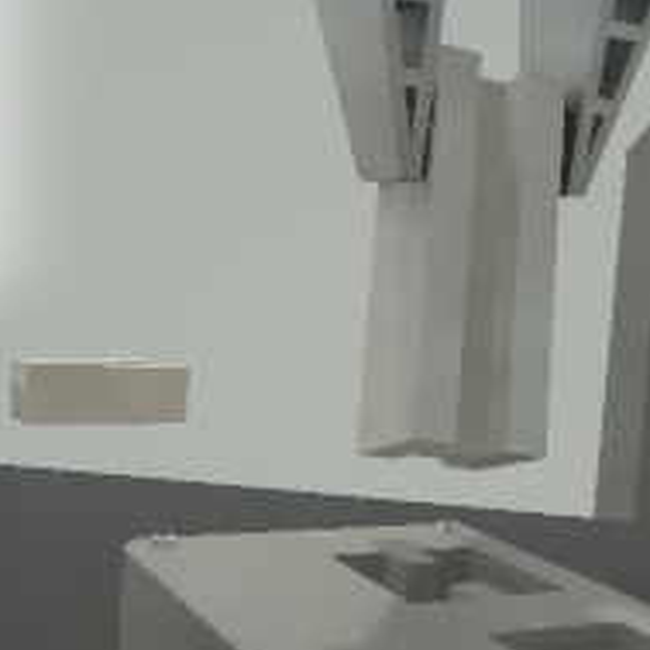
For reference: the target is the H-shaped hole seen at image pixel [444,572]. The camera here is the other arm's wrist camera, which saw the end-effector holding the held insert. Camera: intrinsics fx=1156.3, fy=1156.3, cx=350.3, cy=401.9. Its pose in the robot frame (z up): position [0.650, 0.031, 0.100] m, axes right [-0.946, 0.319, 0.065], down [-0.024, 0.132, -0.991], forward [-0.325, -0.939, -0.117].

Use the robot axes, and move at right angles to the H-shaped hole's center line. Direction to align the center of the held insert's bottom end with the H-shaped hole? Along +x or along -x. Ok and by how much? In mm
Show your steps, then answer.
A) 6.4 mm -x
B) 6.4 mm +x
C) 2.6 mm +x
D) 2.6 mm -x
Move right ≈ 0.8 mm, along [-0.91, 0.41, 0.00]
Move farther from the camera ≈ -17.4 mm, along [-0.41, -0.91, 0.00]
x: 0.8 × -0.91 + -17.4 × -0.41 = 6.4 mm
Answer: B
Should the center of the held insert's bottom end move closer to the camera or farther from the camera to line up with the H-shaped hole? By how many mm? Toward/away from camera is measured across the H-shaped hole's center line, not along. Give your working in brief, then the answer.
Leading end at [447, 456], H-shaped hole at [444, 572]
Gap along the axis ≈ 14.8 mm
Pushed straight in, it lands at [441, 544]
Its miss has a component of 27.0 px farther from the camera
Scale that way ≈ 1.56 px/mm
Offset = 27.0 / 1.56 = 17.3 mm
Answer: Closer, 17.3 mm
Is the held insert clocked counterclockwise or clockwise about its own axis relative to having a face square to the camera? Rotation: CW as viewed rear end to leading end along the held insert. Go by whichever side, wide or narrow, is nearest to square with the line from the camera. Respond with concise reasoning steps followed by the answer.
Across its leading end, its midline runs from [382, 446] to [509, 464]
Square to the camera, that would run from [377, 451] to [518, 461]
So it's rolled about 26° counterclockwise
Answer: Counterclockwise
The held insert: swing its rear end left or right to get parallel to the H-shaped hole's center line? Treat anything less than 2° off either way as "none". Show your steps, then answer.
Leading end at [447, 456]
50 mm back along its center line: [467, 167]
If it were straight, that would be at [471, 144]
The difference has a component of 2.8 px left
At about 6.11 px/mm, that's 2.8 / 6.11 = 0.5 mm
Its rear end leans asin(0.5 / 50) = 1° that way, so its leading end points right
Answer: none
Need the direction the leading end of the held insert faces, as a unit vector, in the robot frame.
[0.11, 0.28, -0.95]
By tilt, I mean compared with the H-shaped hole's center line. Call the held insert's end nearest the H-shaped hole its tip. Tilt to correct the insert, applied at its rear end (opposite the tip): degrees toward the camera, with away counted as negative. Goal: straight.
17°
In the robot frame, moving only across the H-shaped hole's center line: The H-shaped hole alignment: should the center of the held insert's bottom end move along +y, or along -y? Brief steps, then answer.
Move right ≈ 0.8 mm, along [-0.91, 0.41, 0.00]
Move farther from the camera ≈ -17.4 mm, along [-0.41, -0.91, 0.00]
y: 0.8 × 0.41 + -17.4 × -0.91 = 16.2 mm
Answer: +y
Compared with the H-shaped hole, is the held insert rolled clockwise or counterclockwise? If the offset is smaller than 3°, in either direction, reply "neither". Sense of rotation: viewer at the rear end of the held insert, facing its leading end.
Clockwise
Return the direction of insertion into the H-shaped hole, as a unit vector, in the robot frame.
[0.00, 0.00, -1.00]
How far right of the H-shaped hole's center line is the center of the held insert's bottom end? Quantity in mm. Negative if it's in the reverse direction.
-0.8
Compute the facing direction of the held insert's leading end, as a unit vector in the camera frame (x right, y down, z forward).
[-0.08, 0.98, -0.19]
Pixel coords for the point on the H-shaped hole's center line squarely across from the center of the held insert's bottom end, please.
[451, 474]
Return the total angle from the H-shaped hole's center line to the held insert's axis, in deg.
17°
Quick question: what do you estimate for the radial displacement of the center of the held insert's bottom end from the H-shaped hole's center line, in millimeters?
17.4 mm
